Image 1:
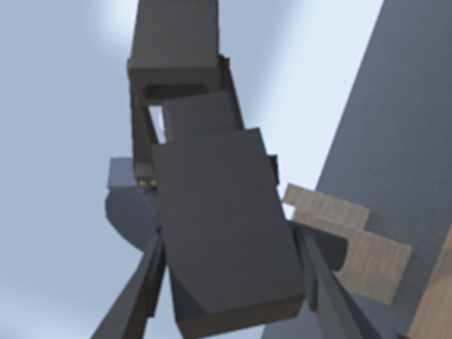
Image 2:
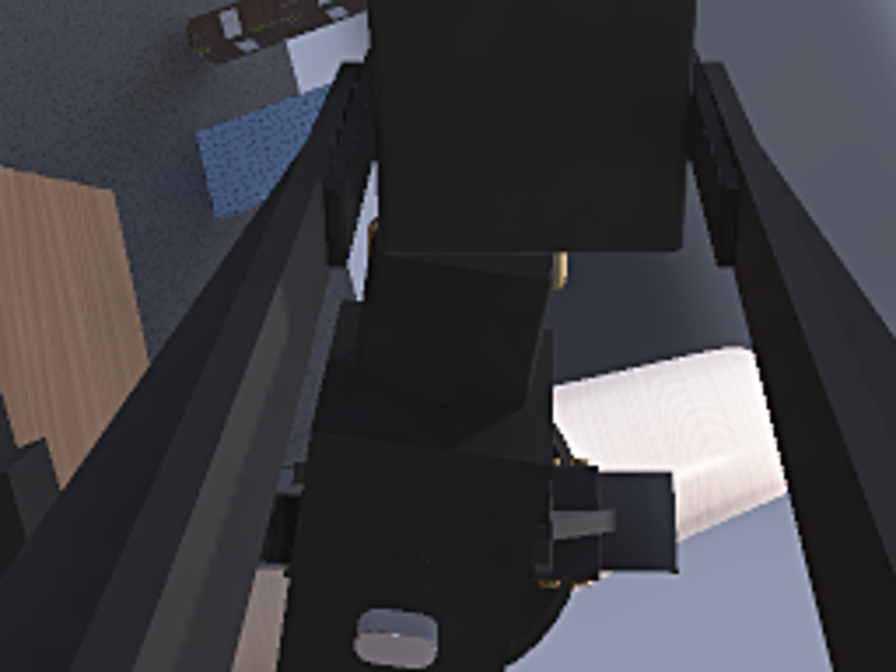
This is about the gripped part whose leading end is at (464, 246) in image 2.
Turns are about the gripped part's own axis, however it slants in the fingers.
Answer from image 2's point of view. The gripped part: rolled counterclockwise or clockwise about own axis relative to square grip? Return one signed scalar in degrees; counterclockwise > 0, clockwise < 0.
0.0

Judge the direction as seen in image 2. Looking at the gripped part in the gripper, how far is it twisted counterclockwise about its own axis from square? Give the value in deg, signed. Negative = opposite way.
0.0
